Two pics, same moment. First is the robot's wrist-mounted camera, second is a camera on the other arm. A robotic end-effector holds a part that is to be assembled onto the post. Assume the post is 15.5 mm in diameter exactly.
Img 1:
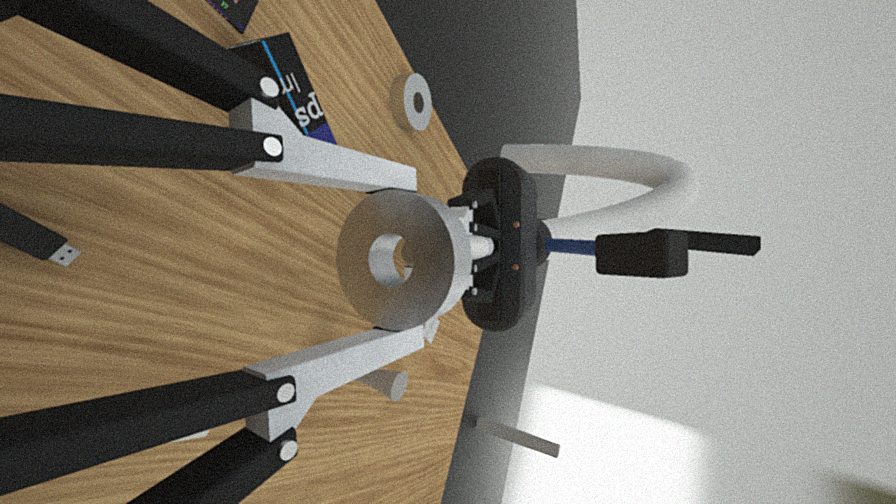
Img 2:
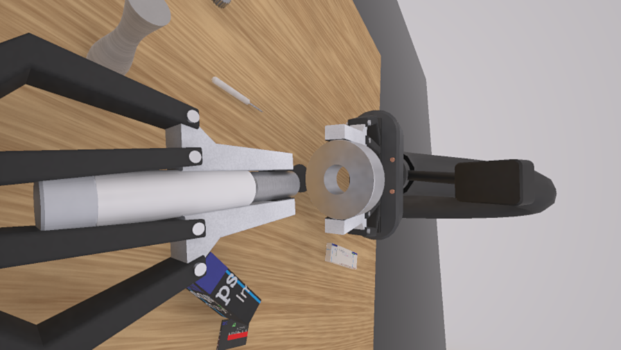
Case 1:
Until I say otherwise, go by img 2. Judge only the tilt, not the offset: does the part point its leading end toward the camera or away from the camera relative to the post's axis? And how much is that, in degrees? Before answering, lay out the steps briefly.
Leading end at [336, 179]
10 mm back along its center line: [344, 179]
If it were straight, that would be at [344, 179]
The difference has a component of 0.1 px toward the camera
At about 1.29 px/mm, that's 0.1 / 1.29 = 0.1 mm
Its rear end leans asin(0.1 / 10) = 1° that way, so its leading end points away from the camera
So: Away, 1°
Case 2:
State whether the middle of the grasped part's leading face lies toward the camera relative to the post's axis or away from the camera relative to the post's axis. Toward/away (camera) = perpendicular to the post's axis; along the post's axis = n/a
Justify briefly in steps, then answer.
Img 2: leading end at [336, 179], post at [291, 183]
Img 1: leading end at [413, 258], post at [412, 252]
Let g be the gap along the axis, d the offset away from img 2's camera, and s the offset downward in img 2
s ≈ -0.2 mm
In img 2 it looks 29.0 mm out along the axis: 0.66 g - 0.75 d = 29.0
In img 1 it looks -0.3 mm out along the axis: 0.52 g + 0.84 d - 0.12 s = -0.3
Solving: g = 25.5 mm, d = -16.2 mm
So: Toward
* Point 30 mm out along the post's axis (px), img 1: [374, 255]
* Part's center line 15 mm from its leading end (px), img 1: [392, 260]
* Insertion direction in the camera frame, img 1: [0.43, -0.04, 0.90]
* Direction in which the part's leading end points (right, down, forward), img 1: [0.43, -0.04, 0.90]
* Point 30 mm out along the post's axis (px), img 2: [320, 181]
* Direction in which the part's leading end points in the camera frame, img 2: [-0.61, 0.02, -0.80]
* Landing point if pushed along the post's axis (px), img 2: [313, 181]
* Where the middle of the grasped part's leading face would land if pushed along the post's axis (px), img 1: [441, 254]
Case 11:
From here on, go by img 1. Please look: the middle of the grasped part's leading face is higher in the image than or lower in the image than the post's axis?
Lower
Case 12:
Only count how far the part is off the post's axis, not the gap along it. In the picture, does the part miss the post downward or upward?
It misses downward in the picture.
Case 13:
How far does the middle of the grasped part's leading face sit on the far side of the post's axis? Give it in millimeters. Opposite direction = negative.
-15.9
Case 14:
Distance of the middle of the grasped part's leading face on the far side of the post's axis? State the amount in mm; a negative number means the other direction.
-15.9
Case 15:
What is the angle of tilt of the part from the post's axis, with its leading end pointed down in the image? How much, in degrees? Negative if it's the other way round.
0
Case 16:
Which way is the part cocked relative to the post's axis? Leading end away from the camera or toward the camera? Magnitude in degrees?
0°
